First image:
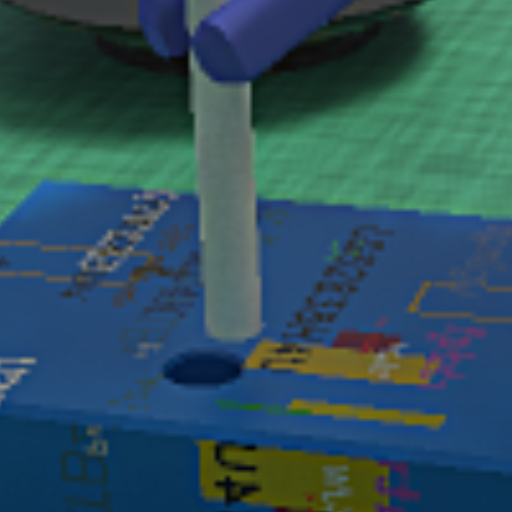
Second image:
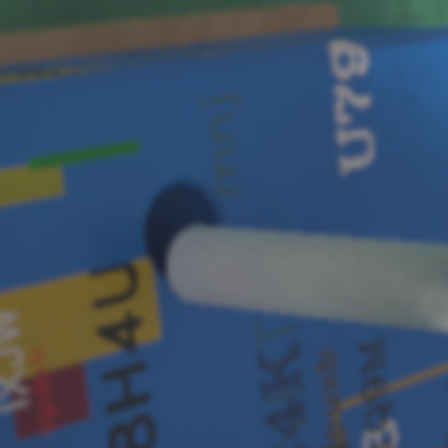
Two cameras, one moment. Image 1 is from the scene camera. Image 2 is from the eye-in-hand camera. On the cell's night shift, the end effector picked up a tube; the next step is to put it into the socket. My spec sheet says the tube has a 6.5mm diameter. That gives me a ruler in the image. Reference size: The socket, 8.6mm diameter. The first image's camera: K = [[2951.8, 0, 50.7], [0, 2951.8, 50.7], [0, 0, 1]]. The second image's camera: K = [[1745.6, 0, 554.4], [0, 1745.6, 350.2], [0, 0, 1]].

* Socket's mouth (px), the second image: [187, 232]
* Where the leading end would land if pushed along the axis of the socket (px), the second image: [160, 261]
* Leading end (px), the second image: [196, 264]
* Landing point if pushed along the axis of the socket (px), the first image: [236, 363]
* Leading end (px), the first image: [234, 328]
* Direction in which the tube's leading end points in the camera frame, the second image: [-0.81, -0.09, 0.58]
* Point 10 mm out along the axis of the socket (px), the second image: [269, 238]
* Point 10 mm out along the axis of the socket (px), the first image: [199, 289]
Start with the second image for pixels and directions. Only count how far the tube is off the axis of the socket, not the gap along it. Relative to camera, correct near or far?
Far
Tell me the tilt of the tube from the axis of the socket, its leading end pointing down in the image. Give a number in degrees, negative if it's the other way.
+0.2
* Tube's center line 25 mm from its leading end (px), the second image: [423, 286]
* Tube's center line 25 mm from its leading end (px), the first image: [223, 126]
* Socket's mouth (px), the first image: [203, 368]
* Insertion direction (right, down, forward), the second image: [-0.81, -0.10, 0.58]
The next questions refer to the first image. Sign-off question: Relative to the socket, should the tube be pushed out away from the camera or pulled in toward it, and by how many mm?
In toward the camera, 0.7 mm
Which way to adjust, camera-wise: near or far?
Near.
